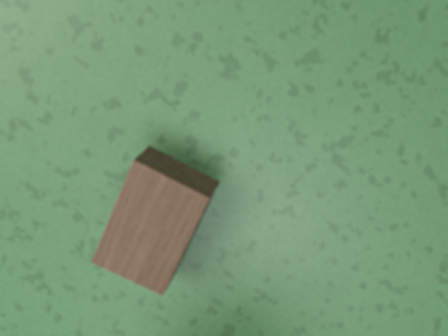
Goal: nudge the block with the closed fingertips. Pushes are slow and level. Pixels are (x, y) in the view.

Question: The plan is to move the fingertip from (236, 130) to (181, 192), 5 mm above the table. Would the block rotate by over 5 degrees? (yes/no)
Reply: no
